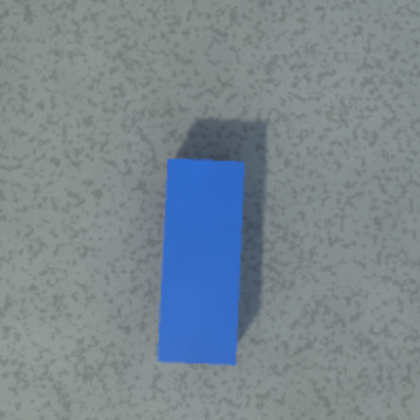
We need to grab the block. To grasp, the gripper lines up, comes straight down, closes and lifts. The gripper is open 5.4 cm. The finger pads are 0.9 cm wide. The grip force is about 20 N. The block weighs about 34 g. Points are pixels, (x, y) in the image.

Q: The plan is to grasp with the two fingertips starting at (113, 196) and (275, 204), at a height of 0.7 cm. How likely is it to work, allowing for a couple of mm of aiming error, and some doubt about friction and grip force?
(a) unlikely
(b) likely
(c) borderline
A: b
